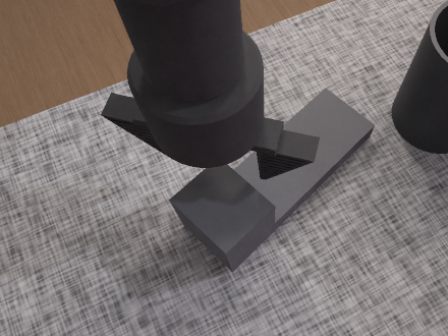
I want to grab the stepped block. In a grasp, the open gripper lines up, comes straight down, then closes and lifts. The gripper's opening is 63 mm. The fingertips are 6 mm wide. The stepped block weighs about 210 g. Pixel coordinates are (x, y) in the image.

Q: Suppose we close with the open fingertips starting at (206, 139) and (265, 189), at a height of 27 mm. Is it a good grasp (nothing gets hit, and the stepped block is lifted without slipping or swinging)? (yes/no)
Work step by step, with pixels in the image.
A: Way in: clear.
Between the pads: nothing. They close 9 mm to the side of it.
Answer: no
